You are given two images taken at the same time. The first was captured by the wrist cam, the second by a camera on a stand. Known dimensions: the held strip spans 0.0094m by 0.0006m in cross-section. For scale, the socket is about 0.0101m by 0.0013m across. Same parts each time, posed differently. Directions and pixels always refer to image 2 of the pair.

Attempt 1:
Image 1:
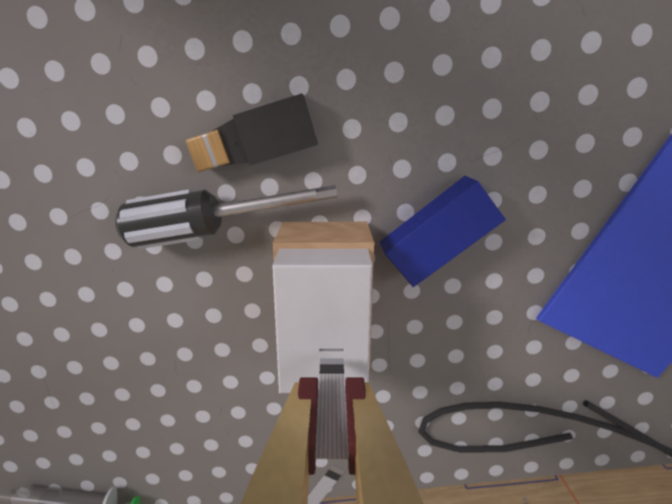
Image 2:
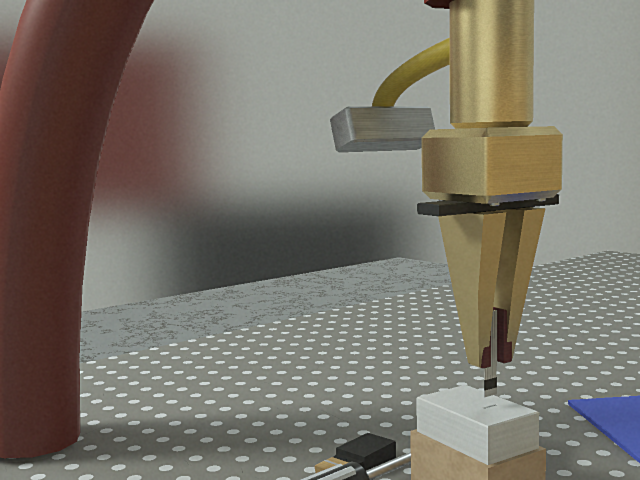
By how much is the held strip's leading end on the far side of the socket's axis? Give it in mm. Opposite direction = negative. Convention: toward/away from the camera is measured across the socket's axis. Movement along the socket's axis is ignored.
0.0
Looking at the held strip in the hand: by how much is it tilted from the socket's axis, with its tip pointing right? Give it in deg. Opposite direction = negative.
0
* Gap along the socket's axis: 6.2 mm

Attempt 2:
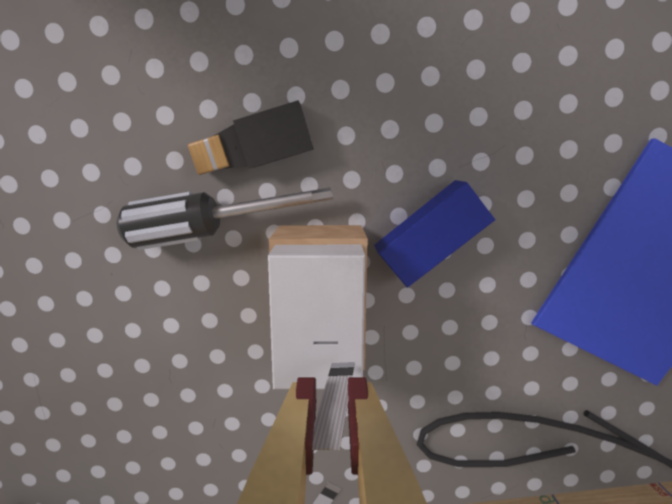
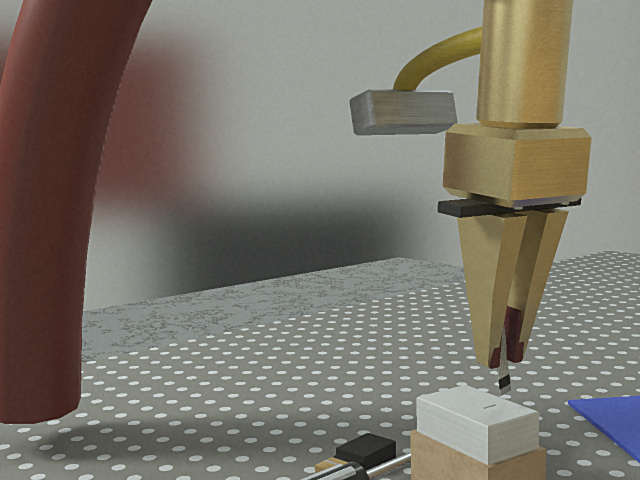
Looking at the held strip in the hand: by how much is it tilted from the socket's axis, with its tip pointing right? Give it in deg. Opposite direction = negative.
+6
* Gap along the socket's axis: 7.6 mm

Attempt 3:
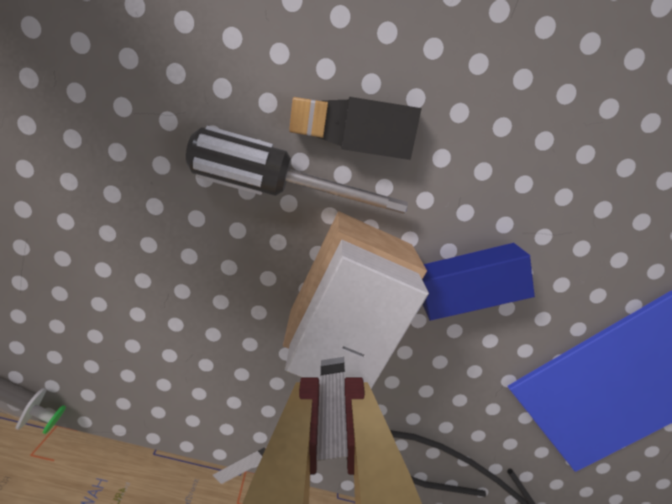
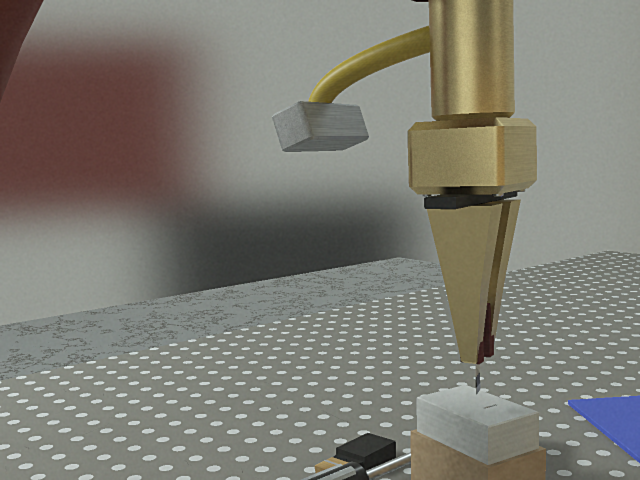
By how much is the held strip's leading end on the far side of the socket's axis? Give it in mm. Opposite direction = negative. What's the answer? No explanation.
-6.9
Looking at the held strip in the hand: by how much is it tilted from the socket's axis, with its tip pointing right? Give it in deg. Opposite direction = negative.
+1
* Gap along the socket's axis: 10.4 mm

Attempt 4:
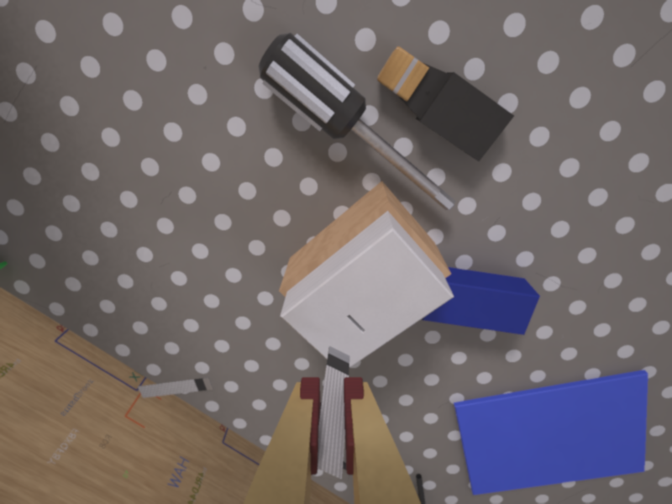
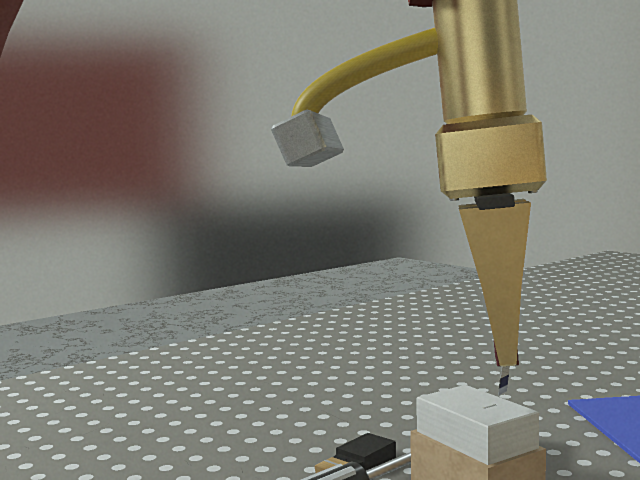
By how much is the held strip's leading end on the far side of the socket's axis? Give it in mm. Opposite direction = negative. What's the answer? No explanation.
-6.3
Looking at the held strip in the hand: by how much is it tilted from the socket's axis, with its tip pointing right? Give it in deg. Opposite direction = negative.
-7
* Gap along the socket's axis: 10.1 mm

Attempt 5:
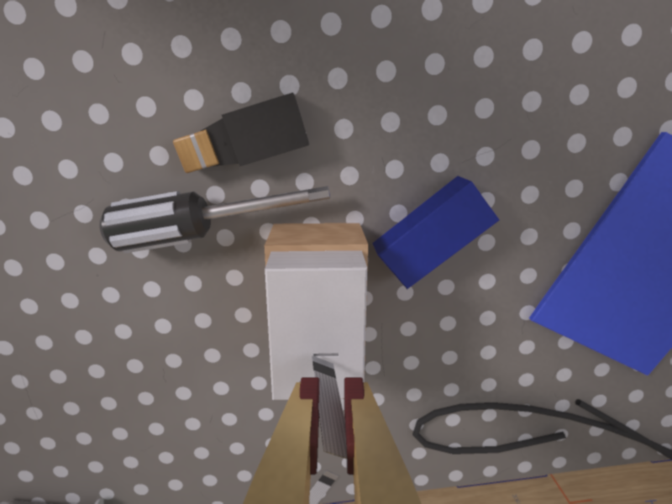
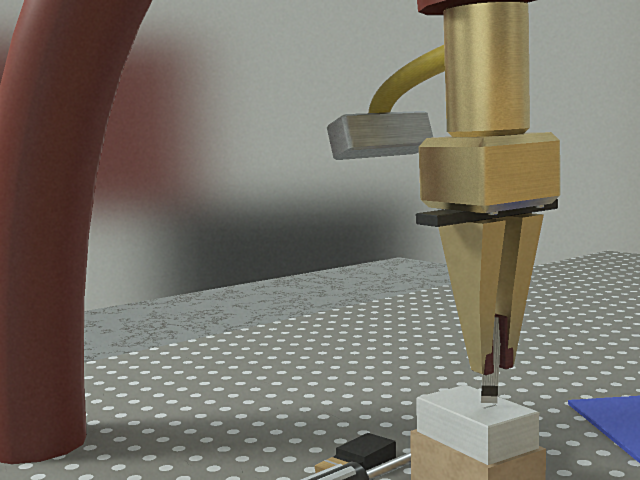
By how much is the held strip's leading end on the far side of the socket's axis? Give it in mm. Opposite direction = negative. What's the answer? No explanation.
-1.5
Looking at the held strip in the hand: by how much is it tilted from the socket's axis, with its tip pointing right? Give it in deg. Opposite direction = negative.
-3
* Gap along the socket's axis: 2.4 mm

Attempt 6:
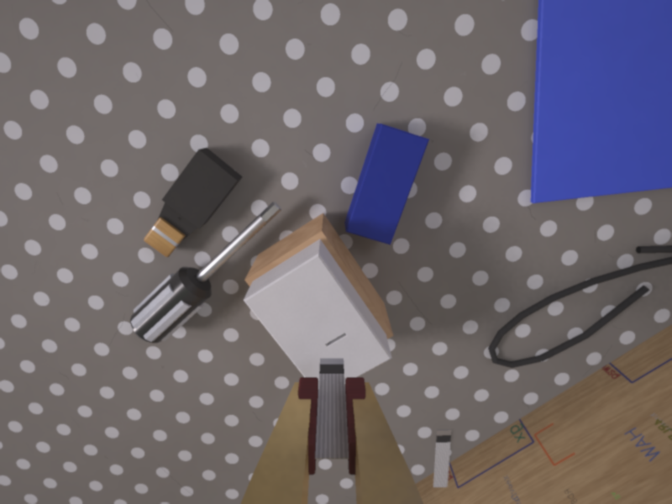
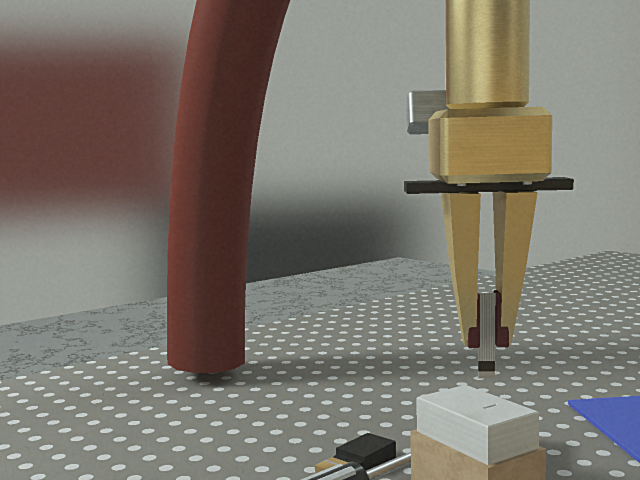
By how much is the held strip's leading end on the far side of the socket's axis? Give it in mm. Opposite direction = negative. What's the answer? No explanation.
+0.7
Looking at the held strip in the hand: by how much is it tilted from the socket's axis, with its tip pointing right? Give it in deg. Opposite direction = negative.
0
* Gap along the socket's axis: 16.2 mm
